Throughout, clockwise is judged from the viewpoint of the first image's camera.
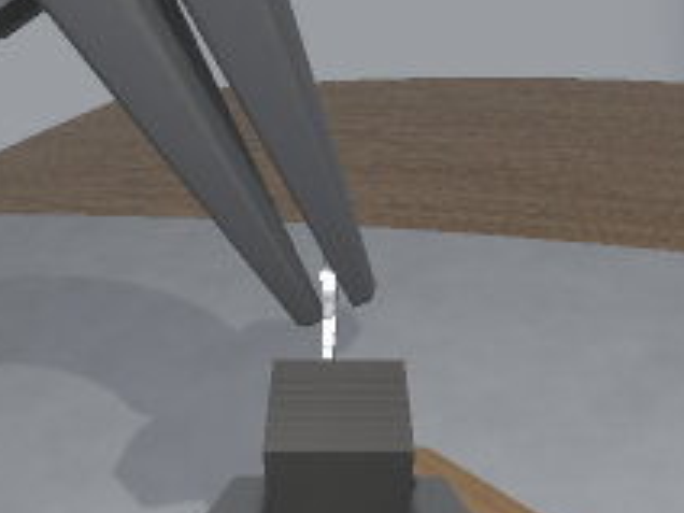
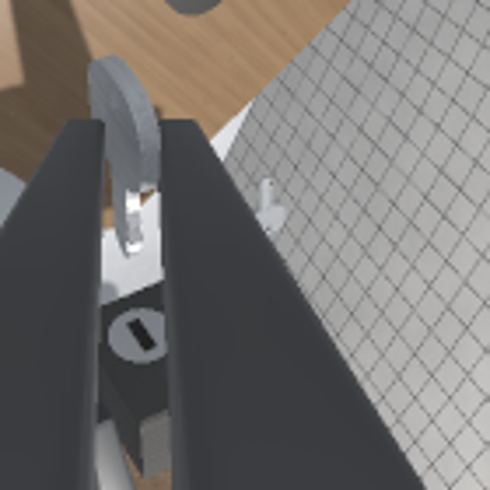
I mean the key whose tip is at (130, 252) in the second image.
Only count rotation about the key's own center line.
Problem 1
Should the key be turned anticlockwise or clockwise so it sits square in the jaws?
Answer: Anticlockwise
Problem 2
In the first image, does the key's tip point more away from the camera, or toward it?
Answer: Toward
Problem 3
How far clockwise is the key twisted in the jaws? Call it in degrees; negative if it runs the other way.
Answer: 25
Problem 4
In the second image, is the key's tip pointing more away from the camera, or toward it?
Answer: Away
